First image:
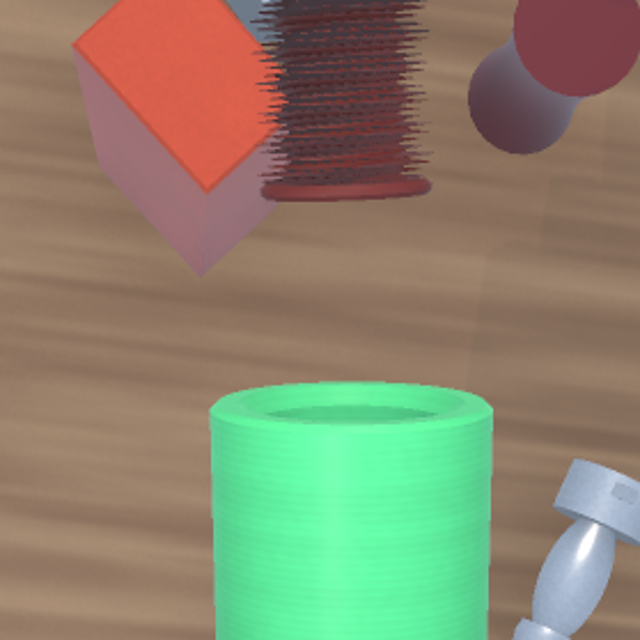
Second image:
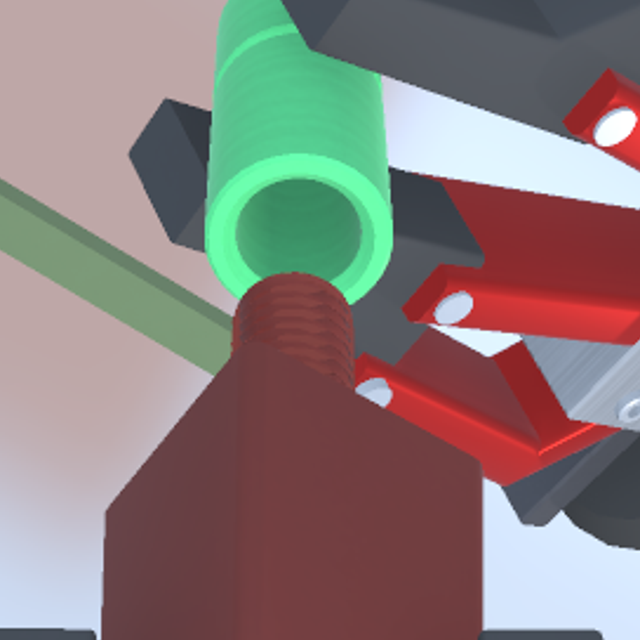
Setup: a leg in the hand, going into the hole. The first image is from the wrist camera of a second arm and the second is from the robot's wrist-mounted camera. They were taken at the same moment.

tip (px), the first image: [346, 196]
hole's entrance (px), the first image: [351, 401]
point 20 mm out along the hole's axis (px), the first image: [351, 32]
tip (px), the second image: [293, 319]
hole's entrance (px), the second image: [298, 241]
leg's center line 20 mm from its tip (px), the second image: [290, 485]
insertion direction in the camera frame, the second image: [0.01, -0.71, 0.70]
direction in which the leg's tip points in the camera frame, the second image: [0.02, -0.74, 0.68]
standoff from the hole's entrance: 11.4 mm
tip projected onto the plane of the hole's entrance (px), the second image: [293, 242]
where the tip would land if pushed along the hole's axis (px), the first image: [346, 400]
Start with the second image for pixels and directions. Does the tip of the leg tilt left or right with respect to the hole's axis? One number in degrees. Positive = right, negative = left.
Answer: +1
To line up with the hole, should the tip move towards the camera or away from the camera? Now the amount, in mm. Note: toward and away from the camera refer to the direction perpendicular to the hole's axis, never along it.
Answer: 0.0 mm
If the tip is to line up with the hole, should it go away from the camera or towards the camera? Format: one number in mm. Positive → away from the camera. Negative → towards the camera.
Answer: 0.0
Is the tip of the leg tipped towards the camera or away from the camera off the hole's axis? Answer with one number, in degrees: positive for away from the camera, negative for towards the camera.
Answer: -2
